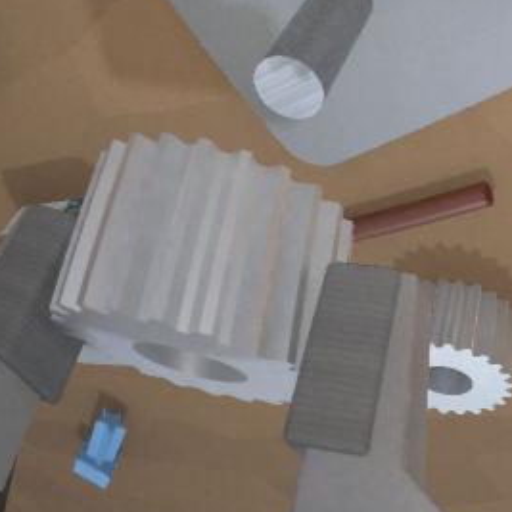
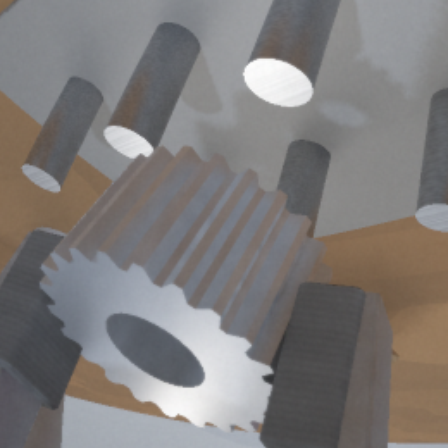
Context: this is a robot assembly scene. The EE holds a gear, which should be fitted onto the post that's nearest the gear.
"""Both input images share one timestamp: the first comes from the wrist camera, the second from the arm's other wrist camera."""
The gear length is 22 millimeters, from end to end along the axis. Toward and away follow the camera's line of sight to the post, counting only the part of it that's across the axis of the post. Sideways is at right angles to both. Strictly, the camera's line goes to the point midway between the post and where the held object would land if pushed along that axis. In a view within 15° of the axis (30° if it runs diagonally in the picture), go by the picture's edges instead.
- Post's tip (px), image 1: (288, 88)
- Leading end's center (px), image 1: (224, 207)
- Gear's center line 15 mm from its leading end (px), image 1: (200, 309)
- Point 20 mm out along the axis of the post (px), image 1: (243, 162)
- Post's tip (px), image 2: (278, 83)
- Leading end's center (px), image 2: (220, 243)
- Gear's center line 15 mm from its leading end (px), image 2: (177, 312)
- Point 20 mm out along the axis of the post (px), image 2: (247, 179)
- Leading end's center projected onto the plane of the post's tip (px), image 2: (270, 87)
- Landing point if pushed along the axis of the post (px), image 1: (297, 82)
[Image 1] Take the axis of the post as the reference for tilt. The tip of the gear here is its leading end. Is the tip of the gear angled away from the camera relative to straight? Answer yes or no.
no
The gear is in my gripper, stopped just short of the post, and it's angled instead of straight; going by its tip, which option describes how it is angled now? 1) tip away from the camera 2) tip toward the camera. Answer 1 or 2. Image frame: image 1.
2
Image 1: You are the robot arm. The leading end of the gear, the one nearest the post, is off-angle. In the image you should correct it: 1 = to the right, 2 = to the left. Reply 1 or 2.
1
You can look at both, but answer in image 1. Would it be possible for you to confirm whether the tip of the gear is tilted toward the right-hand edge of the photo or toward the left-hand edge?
It is tilted toward the left-hand edge.
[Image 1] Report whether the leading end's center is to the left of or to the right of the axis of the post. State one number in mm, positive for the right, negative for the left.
0.8
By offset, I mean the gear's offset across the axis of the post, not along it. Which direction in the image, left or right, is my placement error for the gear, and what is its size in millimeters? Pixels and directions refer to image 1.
Right, 0.8 mm
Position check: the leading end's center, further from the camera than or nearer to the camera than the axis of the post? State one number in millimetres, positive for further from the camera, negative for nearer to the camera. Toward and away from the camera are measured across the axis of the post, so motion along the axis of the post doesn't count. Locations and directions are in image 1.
-2.1
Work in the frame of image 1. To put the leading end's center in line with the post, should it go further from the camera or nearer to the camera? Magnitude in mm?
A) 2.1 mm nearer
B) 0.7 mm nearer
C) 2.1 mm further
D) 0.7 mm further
C
